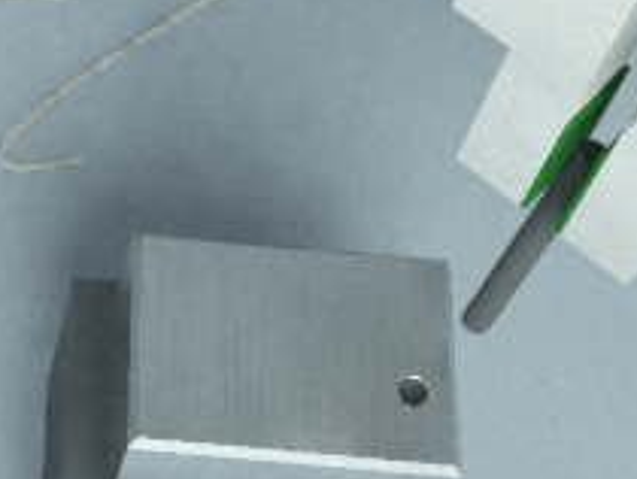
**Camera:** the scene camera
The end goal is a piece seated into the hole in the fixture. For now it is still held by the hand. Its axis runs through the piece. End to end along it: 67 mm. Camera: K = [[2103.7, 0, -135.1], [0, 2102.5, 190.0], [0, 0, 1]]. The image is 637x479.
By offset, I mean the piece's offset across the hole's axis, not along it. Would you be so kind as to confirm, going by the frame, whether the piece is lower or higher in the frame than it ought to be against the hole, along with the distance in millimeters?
Higher, 10 mm
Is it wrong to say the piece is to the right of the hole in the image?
No
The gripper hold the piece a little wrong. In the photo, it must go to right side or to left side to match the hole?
Left side
